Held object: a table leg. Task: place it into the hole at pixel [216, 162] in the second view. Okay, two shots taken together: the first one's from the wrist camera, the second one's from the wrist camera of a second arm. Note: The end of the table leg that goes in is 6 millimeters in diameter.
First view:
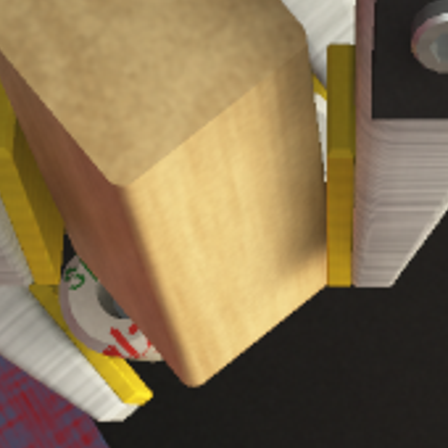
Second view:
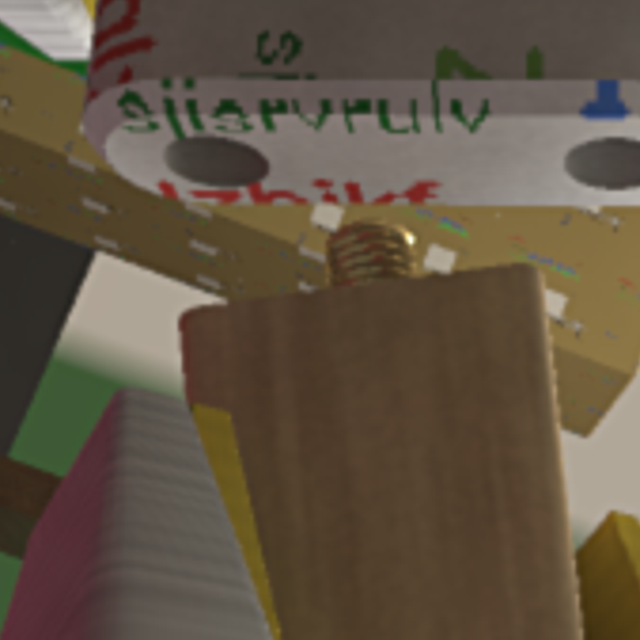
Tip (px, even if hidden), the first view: x=215, y=290
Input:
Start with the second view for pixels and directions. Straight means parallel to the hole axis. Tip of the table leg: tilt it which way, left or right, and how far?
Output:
7° to the right
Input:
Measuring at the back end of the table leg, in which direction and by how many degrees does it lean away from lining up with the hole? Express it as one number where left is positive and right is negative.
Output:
-7°
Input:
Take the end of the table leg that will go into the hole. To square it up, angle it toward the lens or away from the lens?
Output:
Toward the lens
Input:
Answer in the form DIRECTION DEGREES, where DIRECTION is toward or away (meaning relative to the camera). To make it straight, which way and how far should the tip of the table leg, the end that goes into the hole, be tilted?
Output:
toward 13
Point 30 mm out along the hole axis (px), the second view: x=173, y=636
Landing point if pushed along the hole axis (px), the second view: x=370, y=217
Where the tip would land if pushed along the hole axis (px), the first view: x=217, y=292
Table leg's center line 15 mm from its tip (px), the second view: x=388, y=440
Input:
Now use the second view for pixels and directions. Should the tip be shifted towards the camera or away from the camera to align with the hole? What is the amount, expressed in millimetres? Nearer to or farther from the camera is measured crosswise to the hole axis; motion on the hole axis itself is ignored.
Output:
5.1 mm towards
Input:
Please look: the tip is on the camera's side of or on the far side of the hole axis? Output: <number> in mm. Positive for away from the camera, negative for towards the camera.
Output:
5.1
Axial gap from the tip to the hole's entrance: 2.0 mm
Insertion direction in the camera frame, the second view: [0.01, -0.95, 0.31]
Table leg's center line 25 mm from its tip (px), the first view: x=191, y=205
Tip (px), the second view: x=369, y=245
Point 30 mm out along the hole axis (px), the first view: x=68, y=265
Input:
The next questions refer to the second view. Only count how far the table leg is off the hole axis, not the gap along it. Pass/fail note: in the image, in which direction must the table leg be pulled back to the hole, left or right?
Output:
Left
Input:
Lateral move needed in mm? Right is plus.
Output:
-9.9 mm
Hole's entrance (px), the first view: x=123, y=291
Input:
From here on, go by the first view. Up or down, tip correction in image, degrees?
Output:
Up 14°
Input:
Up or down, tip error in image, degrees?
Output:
Down 14°
